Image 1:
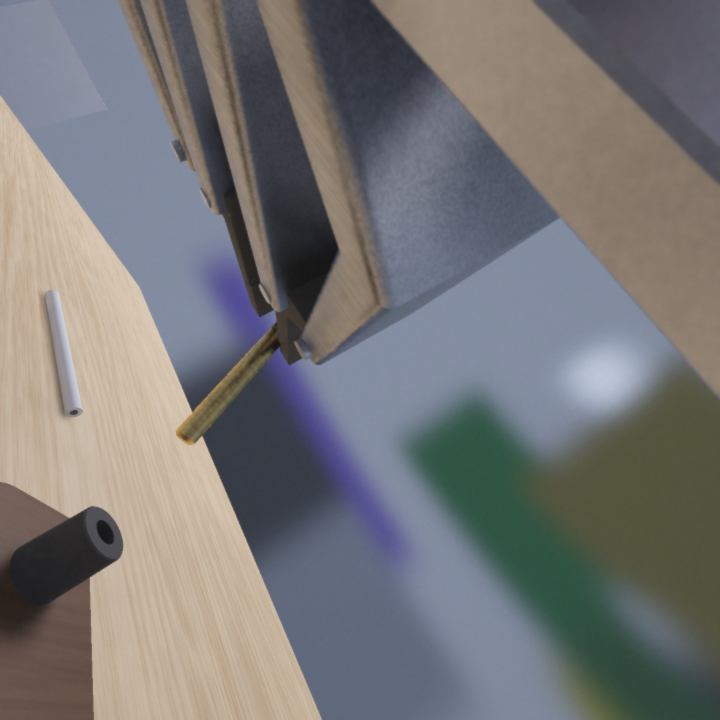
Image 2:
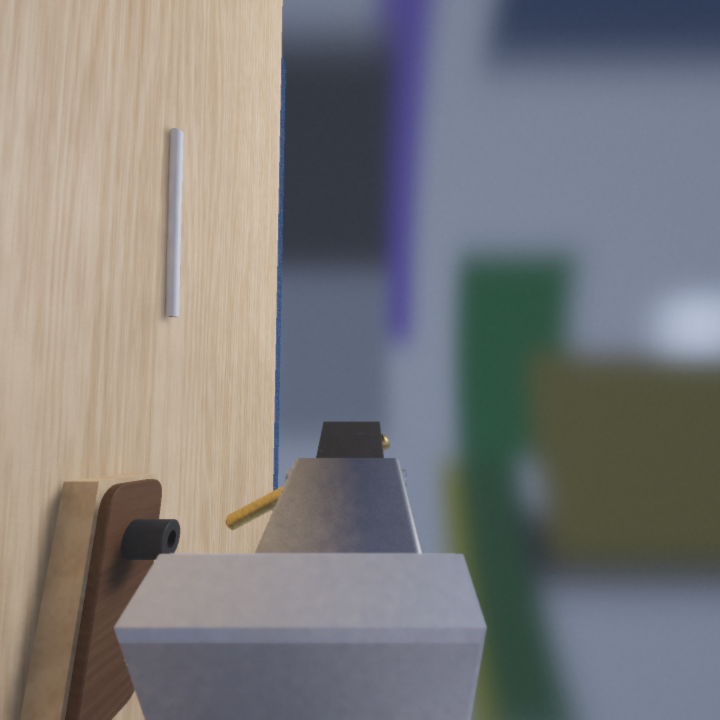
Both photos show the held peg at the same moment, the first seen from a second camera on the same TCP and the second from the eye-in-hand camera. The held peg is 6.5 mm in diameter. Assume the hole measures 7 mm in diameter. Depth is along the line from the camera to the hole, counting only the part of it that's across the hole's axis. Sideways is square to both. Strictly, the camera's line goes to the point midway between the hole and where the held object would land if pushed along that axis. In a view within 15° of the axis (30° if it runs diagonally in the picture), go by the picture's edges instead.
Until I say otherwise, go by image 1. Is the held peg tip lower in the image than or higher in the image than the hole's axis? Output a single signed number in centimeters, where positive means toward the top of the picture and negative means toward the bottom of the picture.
+1.1
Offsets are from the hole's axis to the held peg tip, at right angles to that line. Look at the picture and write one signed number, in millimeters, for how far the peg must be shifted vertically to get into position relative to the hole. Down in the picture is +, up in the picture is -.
+11 mm
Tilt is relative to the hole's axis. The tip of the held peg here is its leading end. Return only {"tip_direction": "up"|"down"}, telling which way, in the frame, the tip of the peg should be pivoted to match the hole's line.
{"tip_direction": "up"}
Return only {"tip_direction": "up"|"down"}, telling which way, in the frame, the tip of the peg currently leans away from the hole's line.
{"tip_direction": "down"}
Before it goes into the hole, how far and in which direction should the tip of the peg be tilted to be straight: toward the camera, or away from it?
17° away from the camera
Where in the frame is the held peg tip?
[182, 440]
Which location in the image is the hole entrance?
[105, 532]
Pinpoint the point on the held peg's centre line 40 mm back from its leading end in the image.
[269, 343]
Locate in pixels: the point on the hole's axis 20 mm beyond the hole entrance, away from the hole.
[180, 487]
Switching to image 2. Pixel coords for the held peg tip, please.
[228, 523]
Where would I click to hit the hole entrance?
[171, 539]
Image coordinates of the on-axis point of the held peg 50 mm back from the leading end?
[338, 465]
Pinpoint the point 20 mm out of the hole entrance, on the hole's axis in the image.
[218, 539]
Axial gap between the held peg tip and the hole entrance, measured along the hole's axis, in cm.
2.6 cm
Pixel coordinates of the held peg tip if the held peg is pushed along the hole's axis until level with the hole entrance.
[164, 523]
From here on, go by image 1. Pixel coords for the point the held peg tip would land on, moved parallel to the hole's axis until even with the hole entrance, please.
[84, 495]
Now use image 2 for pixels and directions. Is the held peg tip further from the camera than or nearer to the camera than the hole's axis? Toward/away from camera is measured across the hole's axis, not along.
nearer
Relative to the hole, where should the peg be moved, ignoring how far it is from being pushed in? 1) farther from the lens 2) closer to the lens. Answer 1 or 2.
1
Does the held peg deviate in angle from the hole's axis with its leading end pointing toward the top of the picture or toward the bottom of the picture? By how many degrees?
down, 26°
